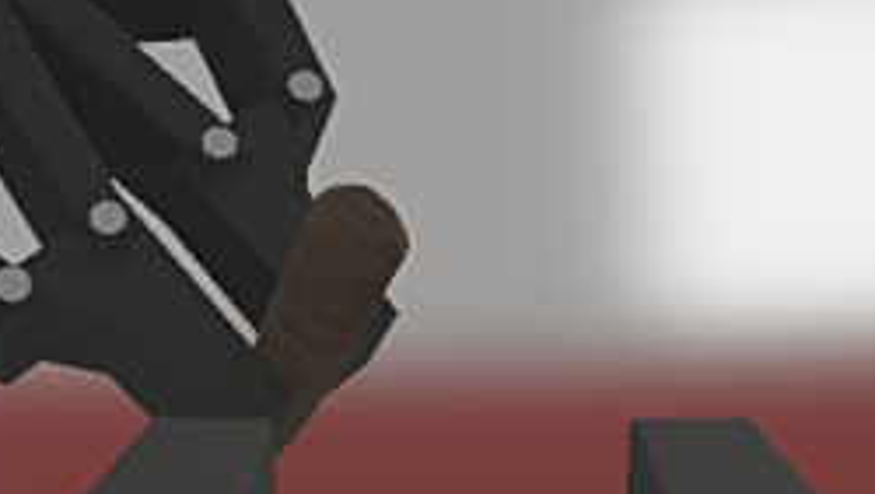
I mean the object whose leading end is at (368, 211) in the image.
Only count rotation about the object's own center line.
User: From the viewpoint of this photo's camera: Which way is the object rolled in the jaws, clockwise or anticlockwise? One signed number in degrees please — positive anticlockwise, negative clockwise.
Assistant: 8.9
